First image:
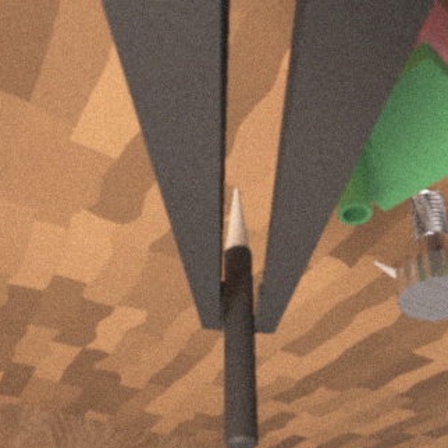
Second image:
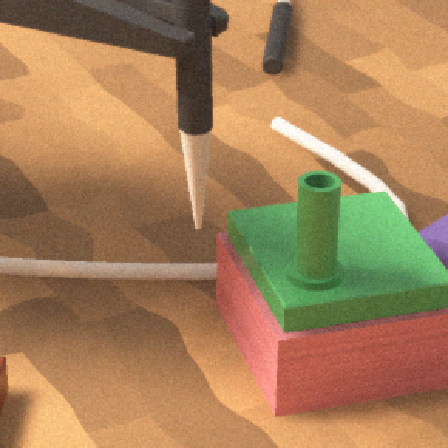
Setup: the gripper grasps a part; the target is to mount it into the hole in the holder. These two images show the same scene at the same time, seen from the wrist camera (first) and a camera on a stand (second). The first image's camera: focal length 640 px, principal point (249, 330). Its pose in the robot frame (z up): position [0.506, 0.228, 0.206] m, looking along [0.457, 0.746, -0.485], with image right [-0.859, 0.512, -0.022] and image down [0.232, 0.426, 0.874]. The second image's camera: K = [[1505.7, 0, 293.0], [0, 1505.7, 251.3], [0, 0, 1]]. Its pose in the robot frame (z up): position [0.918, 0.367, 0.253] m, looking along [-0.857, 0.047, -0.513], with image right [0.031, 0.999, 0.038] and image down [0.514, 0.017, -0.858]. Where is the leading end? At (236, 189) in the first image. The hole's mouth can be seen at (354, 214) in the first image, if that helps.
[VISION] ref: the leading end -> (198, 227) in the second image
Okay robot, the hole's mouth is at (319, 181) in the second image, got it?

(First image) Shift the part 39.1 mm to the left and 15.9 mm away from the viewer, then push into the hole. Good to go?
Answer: No. That move goes the wrong way. Tilt the part's back end 3 degrees to the left and 4 degrees away from the viewer, pivoting on its leading end. Shift the part 39.1 mm to the right and 15.9 mm away from the viewer. Then push it straight in.
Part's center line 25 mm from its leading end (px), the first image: (237, 249)
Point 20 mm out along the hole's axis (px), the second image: (323, 112)
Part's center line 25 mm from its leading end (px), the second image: (195, 134)
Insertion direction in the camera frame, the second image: [-0.04, 0.86, 0.51]
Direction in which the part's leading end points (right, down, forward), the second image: [0.00, 0.89, 0.45]
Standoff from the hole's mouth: 1.2 mm
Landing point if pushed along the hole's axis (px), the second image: (198, 231)
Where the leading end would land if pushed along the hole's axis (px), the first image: (236, 187)
